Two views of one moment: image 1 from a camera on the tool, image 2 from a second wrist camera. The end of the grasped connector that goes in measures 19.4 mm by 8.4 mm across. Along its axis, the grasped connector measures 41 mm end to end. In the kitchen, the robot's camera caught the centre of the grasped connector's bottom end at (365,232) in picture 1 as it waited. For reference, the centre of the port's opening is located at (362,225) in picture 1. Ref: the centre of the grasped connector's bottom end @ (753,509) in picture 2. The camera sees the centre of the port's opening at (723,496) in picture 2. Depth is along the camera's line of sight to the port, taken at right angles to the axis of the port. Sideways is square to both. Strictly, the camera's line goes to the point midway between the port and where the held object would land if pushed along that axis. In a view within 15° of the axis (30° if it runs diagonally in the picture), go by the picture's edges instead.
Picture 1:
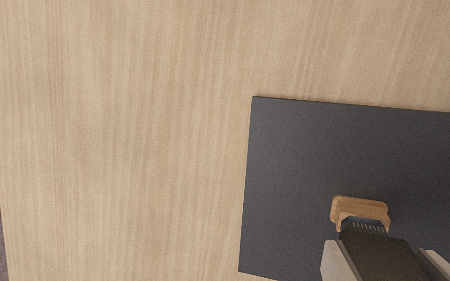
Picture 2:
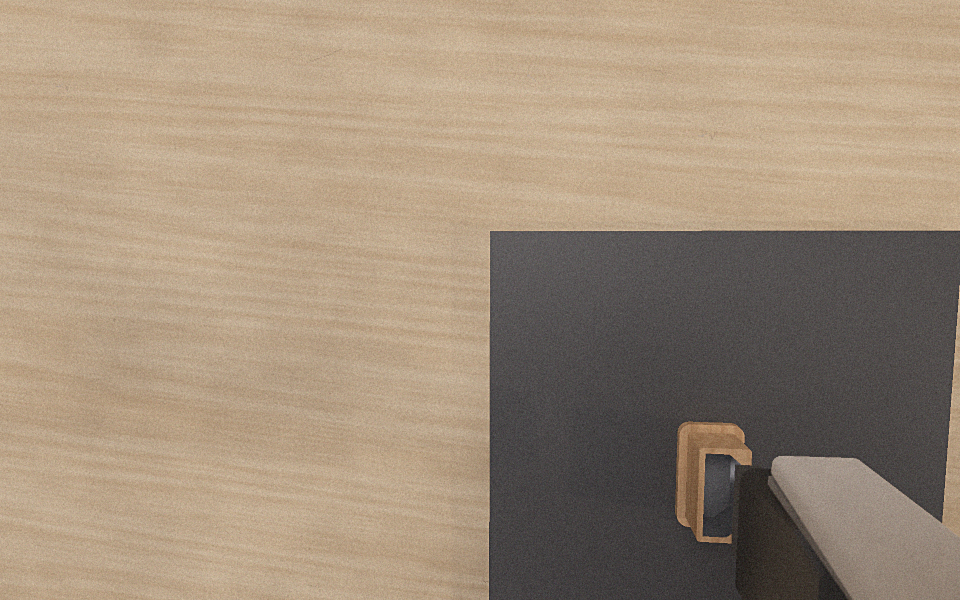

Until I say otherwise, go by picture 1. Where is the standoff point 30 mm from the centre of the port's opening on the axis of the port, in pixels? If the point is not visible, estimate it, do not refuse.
(379,268)
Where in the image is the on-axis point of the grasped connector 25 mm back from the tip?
(380,271)
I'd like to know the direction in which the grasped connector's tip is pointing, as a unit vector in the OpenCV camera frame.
[0.24, -0.27, 0.93]
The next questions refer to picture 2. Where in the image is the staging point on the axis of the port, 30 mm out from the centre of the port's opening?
(772,564)
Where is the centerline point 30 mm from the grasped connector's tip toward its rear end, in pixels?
(815,589)
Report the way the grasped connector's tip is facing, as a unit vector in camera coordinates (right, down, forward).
[0.11, -0.09, 0.99]
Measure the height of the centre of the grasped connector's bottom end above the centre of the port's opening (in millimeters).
10.4 mm
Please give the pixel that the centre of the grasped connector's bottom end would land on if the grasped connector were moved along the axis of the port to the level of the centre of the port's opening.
(737,489)
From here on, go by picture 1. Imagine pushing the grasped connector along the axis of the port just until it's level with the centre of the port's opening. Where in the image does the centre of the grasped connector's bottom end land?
(360,219)
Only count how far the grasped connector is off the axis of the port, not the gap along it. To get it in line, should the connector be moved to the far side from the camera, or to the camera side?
To the far side from the camera, 3.5 mm.
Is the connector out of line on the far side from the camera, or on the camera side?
On the camera side, 3.5 mm.
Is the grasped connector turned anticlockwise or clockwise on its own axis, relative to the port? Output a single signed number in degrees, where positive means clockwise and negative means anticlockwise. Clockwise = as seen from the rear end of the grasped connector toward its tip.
+0.4
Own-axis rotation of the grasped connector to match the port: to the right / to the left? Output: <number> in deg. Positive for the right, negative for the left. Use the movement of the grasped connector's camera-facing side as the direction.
-0.4
